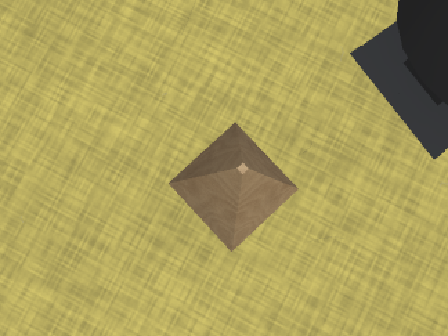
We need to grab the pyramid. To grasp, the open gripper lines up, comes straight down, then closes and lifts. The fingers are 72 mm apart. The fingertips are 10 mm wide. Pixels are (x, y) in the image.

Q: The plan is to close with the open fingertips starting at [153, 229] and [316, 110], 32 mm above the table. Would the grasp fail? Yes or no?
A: No
